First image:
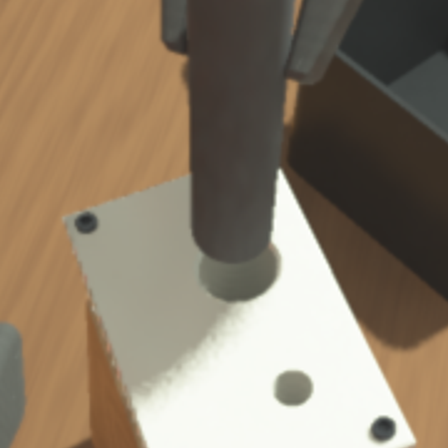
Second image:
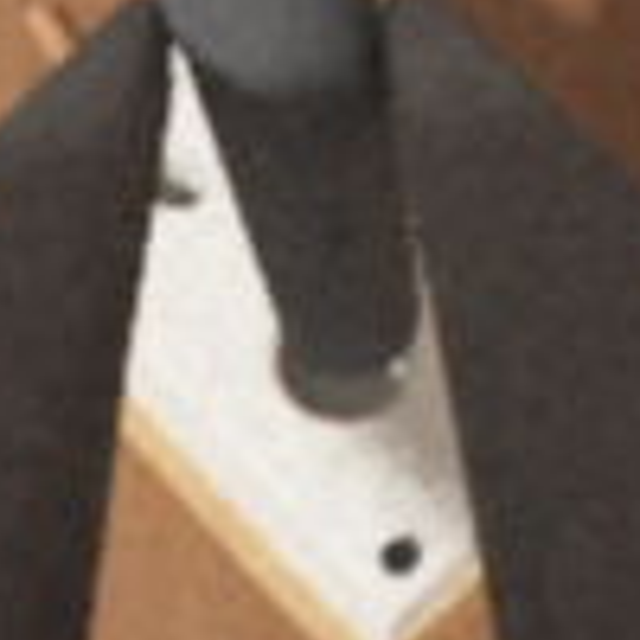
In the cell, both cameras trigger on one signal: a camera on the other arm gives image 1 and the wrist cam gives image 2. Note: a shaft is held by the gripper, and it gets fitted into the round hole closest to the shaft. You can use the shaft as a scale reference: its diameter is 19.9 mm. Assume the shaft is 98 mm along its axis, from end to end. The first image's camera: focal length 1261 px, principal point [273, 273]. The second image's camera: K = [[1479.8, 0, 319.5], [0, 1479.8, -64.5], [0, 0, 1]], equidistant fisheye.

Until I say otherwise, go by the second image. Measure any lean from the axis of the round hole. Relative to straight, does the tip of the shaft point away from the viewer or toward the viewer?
toward

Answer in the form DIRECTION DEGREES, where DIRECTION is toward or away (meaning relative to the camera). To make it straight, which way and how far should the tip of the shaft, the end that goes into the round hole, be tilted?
away 2

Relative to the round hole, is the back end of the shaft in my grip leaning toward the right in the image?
No

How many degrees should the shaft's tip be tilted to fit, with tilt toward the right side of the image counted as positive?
-8°

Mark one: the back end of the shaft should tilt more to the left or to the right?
right
